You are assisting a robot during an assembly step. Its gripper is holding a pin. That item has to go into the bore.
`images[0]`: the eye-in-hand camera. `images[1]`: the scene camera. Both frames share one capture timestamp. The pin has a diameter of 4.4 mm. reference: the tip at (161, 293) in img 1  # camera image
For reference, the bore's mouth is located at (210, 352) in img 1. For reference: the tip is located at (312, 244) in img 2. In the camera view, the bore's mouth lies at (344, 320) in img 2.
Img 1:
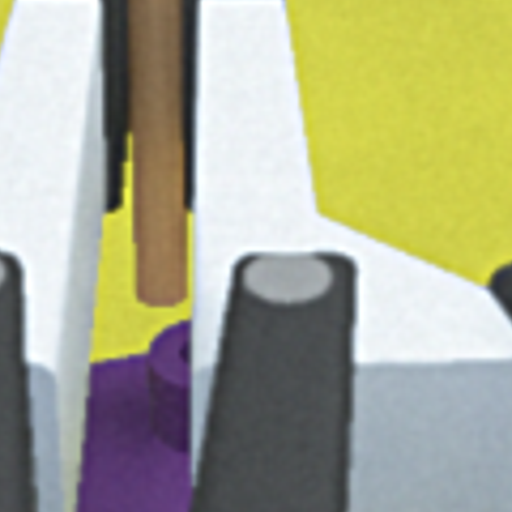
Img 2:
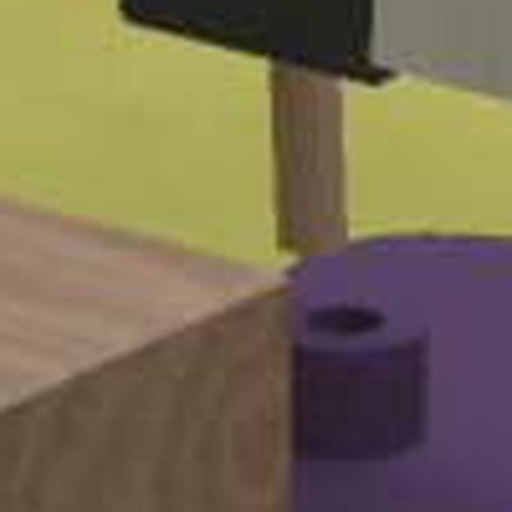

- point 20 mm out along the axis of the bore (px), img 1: (209, 154)
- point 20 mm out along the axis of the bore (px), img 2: (346, 17)
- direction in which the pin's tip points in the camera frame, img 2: [0.05, 0.98, 0.22]
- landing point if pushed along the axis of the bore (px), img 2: (312, 339)
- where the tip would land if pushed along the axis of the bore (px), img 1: (162, 353)

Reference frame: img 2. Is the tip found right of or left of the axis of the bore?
left

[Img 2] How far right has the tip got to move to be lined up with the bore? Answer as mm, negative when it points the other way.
2

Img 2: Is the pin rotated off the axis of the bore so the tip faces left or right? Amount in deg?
3 degrees right

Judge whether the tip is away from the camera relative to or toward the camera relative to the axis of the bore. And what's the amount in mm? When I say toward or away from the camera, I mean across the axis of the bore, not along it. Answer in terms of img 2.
3 mm toward

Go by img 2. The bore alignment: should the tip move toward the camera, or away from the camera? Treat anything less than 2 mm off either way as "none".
away
